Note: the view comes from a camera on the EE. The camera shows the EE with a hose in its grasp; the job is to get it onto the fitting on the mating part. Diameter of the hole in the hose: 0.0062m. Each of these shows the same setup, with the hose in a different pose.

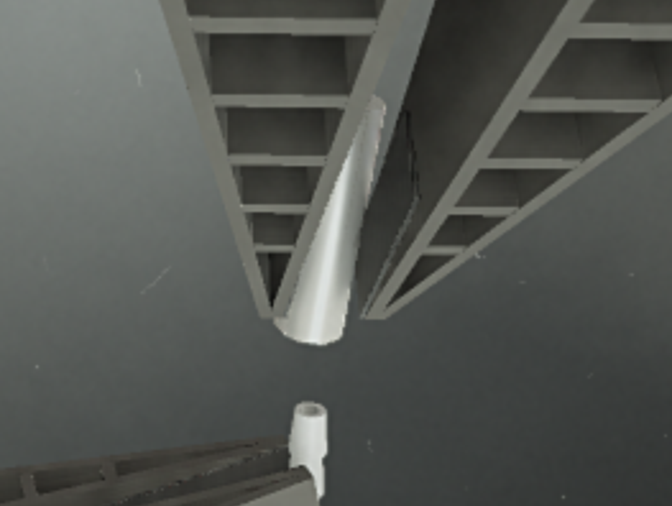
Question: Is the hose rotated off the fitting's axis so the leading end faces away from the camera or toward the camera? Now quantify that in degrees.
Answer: Away, 2°
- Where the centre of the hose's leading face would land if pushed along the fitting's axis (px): (304, 381)

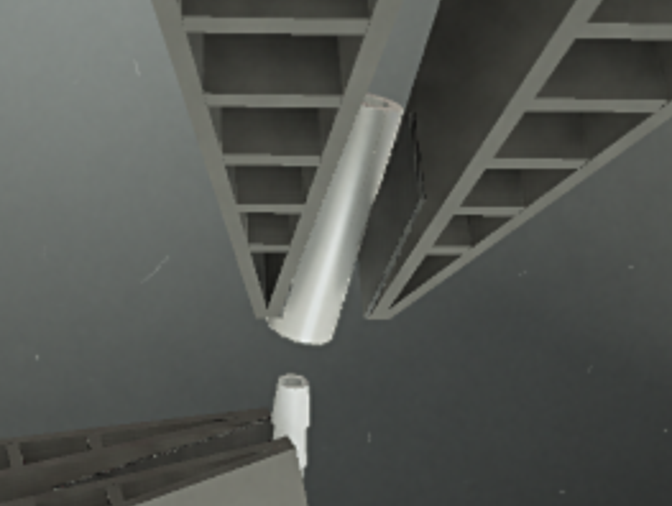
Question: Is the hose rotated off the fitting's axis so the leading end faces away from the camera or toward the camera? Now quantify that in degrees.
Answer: Toward, 2°
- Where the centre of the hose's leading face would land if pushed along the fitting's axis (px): (295, 366)

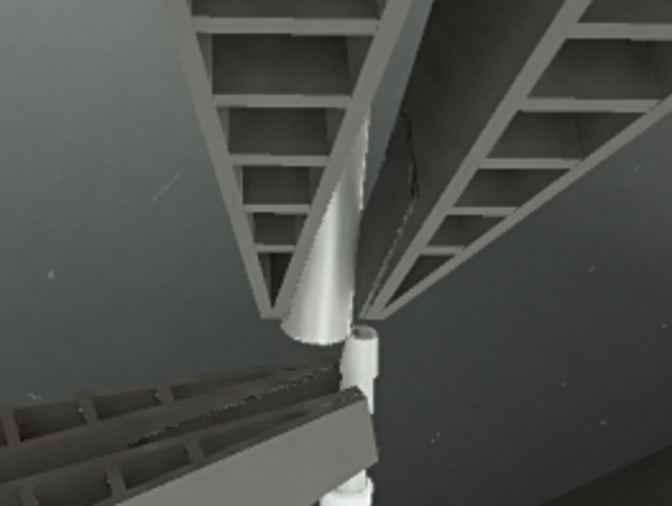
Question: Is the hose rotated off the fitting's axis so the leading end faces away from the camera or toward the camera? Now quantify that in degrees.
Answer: Toward, 6°
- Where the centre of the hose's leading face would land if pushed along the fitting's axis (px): (315, 333)

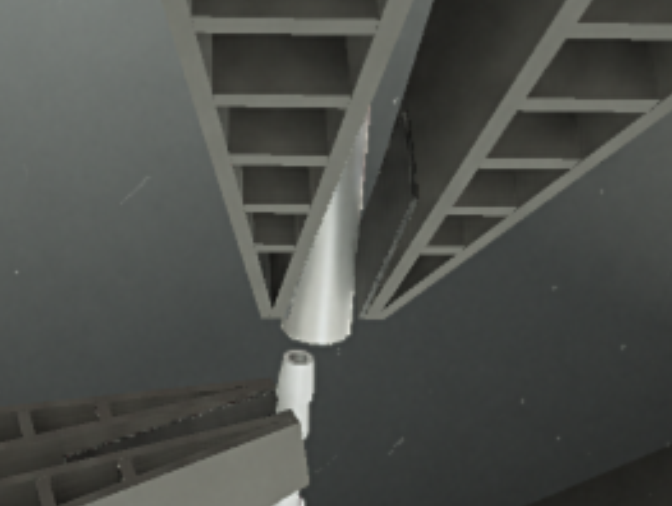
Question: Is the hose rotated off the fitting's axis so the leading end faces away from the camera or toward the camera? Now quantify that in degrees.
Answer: Toward, 6°
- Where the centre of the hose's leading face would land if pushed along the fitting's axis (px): (311, 359)

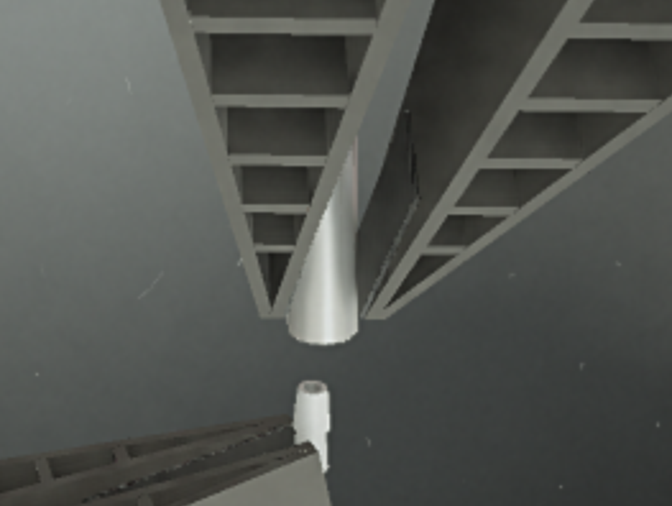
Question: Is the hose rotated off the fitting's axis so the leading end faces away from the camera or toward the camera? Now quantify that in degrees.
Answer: Toward, 1°
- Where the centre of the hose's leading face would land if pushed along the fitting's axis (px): (319, 385)

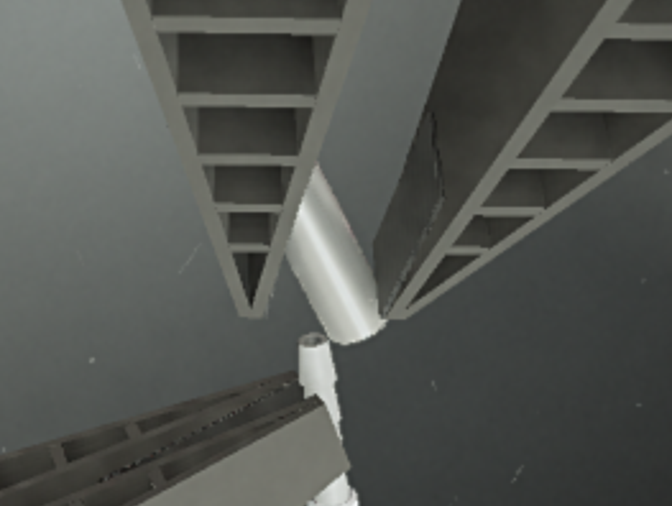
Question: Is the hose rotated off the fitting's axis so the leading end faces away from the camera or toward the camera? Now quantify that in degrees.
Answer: Away, 3°
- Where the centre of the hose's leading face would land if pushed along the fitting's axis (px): (361, 333)

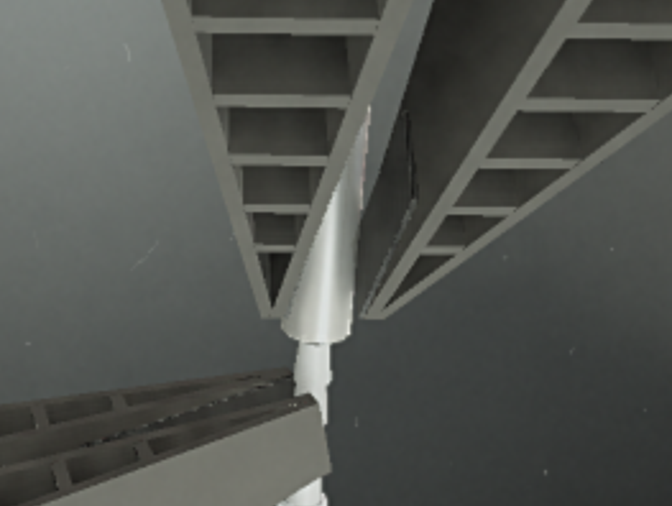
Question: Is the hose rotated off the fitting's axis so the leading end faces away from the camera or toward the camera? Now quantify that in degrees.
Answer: 0°
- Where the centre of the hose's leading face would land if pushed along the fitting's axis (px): (314, 339)

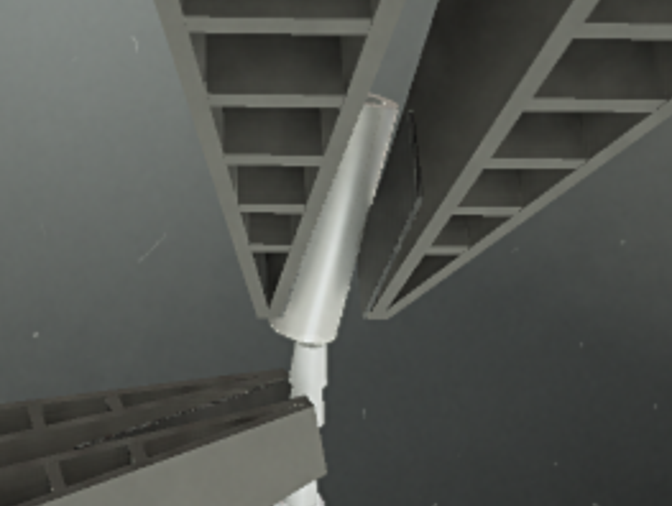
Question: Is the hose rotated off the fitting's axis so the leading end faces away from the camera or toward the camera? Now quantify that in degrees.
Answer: Toward, 4°
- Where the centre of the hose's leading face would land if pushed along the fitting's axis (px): (300, 340)
